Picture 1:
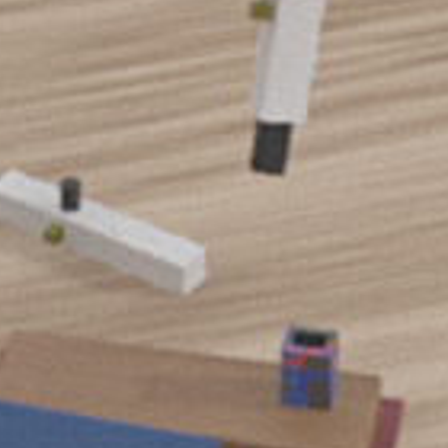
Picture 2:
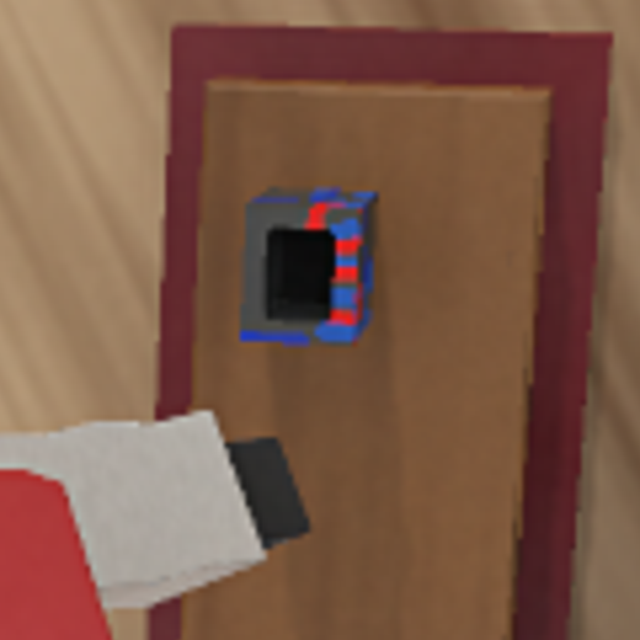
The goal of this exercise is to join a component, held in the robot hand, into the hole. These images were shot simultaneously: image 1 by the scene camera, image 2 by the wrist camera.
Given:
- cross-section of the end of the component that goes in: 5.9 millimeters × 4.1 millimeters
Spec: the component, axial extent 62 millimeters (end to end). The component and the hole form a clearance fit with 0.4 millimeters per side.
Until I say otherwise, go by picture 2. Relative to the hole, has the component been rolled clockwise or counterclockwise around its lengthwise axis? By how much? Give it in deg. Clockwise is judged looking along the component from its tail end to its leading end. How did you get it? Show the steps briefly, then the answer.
Across its leading end, its midline runs from [248, 447] to [284, 543]
Matched to the hole, that would run from [270, 444] to [262, 545]
So it's rolled about 27° counterclockwise
=> 27° counterclockwise
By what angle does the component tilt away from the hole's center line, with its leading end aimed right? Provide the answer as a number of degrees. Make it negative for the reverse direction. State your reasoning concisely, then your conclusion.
Leading end at [266, 494]
20 mm back along its center line: [88, 523]
If it were straight, that would be at [214, 575]
The difference has a component of 131.6 px left
At about 19.8 px/mm, that's 131.6 / 19.8 = 6.6 mm
Its tail end leans asin(6.6 / 20) = 19° that way, so its leading end points right
=> 19
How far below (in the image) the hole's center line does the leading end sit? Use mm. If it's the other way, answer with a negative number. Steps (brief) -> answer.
Leading end at [266, 494], hole at [299, 275]
Gap along the axis ≈ 38.9 mm
Pushed straight in, it lands at [338, 385]
Its miss has a component of 108.1 px down in the image
Scale that way ≈ 13.97 px/mm
Offset = 108.1 / 13.97 = 7.7 mm
=> 7.7
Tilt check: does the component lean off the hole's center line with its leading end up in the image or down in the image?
down
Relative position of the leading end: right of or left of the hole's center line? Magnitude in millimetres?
3.0 mm right
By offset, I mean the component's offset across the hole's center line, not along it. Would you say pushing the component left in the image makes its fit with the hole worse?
No
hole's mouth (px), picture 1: [309, 340]
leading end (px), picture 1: [266, 172]
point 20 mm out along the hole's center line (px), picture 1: [311, 253]
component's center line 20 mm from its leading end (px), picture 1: [284, 64]
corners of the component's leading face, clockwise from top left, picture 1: [247, 167], [278, 169], [285, 176], [254, 174]
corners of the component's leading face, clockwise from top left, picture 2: [219, 459], [278, 434], [315, 531], [254, 555]
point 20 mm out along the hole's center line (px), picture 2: [262, 313]
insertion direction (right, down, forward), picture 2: [0.31, -0.18, 0.93]
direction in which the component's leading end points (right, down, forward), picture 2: [0.61, -0.06, 0.79]
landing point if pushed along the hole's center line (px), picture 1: [265, 345]
